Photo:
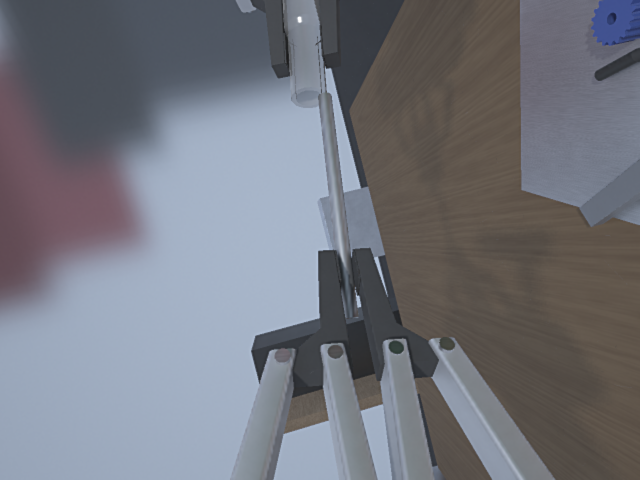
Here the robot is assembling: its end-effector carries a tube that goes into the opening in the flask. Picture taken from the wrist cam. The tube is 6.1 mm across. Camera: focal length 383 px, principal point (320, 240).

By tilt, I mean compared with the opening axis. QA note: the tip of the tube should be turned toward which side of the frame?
Right
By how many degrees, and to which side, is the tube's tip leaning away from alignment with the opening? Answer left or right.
2 degrees, left
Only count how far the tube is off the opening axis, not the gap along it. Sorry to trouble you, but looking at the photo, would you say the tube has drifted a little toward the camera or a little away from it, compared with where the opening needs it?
toward
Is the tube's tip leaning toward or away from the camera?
It's leaning away from the camera.
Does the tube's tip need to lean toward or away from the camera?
It needs to lean toward the camera.
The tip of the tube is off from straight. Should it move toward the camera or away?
toward
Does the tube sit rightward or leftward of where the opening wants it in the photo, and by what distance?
Rightward, 7 mm
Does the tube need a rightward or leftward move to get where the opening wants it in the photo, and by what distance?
Leftward, 7 mm
